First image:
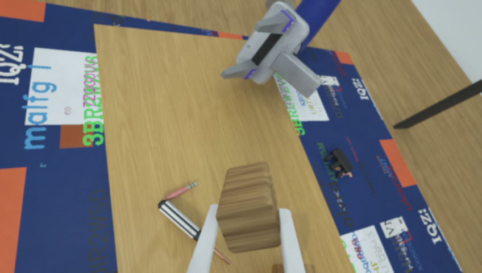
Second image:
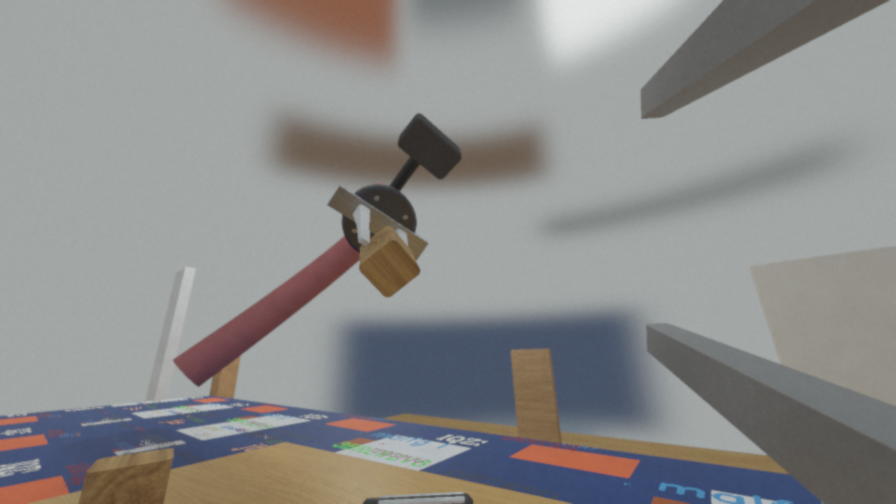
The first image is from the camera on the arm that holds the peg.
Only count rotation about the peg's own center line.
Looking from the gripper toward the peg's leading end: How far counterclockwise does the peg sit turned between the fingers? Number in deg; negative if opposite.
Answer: +17

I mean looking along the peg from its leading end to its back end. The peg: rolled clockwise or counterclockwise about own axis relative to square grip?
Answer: clockwise

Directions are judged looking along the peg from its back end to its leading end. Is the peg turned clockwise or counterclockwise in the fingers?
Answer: counterclockwise
